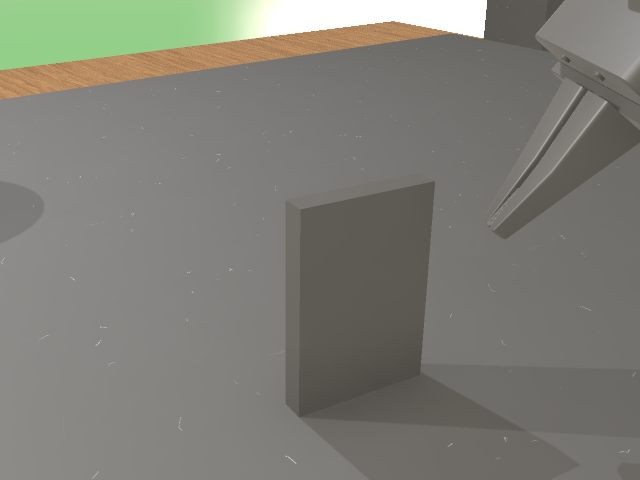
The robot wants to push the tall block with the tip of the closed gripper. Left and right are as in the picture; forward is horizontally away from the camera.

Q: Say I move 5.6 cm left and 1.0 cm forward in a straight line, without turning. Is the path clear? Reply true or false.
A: false
